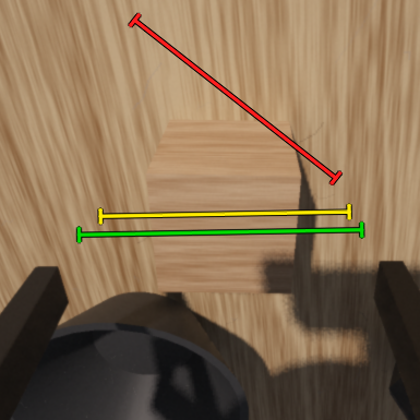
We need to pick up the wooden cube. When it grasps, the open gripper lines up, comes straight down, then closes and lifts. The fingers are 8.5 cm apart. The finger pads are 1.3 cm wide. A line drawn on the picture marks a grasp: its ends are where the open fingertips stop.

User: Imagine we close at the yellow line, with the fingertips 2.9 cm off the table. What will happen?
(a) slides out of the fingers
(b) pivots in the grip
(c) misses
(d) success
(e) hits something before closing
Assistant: d
